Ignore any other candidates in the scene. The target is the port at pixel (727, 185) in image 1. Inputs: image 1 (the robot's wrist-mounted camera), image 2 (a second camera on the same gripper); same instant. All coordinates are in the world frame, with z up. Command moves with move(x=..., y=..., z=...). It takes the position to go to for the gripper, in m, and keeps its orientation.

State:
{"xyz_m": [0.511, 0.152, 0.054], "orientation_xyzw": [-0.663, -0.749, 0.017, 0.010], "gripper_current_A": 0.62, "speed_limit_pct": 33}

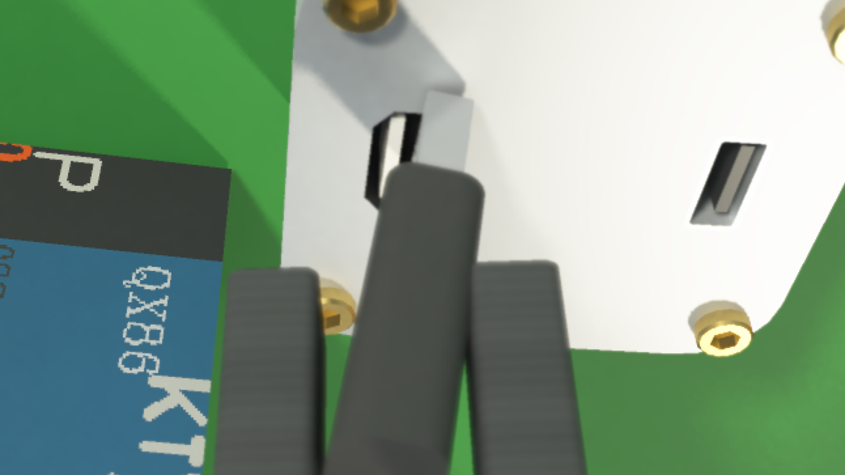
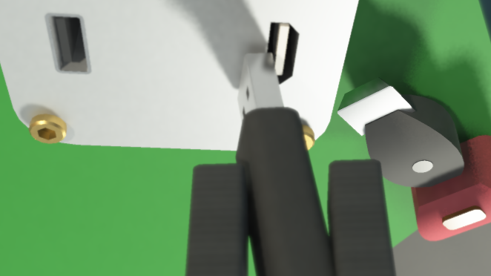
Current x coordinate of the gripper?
0.511
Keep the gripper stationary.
move(x=0.511, y=0.152, z=0.054)
